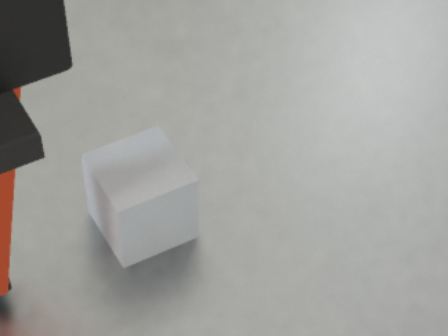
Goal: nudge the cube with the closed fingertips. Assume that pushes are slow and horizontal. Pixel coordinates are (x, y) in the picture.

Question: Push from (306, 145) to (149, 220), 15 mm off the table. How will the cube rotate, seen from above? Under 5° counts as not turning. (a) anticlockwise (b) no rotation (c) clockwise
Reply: c
